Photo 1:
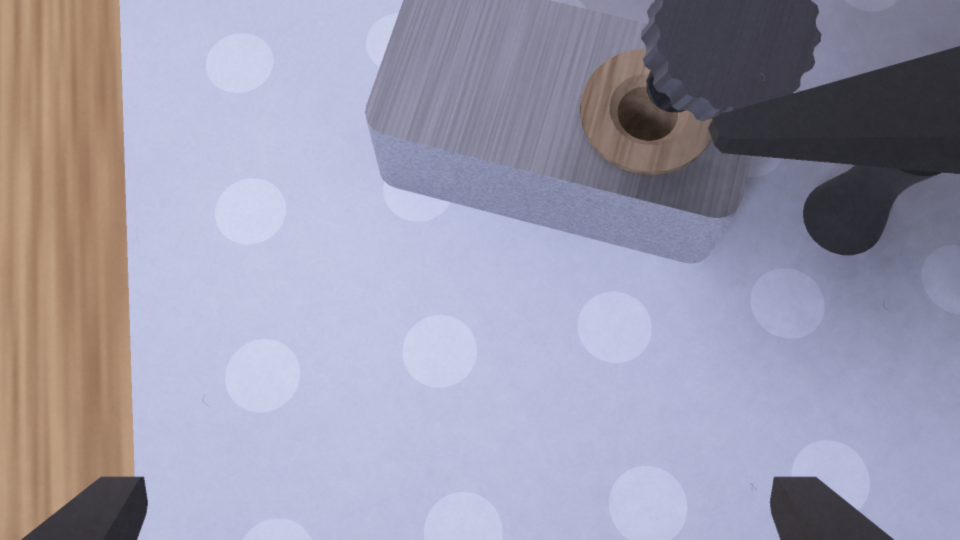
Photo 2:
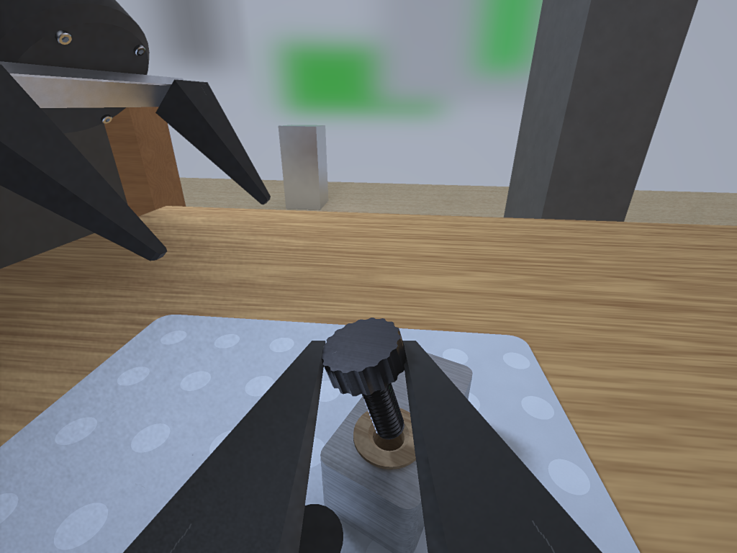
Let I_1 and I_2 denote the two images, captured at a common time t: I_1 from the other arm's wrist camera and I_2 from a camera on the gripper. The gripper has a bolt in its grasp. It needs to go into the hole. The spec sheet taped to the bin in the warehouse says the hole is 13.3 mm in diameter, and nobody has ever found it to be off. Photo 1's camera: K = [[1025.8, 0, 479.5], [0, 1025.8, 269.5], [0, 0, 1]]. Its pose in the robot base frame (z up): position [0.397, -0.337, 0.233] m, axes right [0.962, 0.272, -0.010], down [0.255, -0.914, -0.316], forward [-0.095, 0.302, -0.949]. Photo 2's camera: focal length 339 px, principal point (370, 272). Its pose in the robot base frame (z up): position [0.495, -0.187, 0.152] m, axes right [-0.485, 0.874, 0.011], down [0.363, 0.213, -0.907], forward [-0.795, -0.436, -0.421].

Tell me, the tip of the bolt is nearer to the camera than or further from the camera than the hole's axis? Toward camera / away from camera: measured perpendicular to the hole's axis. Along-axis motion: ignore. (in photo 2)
nearer

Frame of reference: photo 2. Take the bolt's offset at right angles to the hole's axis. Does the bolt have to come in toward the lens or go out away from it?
out

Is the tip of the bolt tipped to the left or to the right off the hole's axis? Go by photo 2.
right

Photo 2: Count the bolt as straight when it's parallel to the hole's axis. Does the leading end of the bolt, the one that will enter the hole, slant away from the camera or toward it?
away

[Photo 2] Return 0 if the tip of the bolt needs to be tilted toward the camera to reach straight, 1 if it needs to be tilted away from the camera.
0
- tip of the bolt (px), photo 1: (673, 85)
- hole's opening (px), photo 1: (649, 109)
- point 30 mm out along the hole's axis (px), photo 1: (672, 35)
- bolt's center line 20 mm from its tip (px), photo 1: (699, 62)
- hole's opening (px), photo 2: (388, 433)
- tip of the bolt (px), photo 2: (390, 427)
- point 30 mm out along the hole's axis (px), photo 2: (391, 377)
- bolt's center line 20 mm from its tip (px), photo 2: (377, 390)
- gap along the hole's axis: 8.4 mm
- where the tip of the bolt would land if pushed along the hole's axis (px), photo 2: (389, 441)
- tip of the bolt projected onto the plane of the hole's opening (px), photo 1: (666, 104)
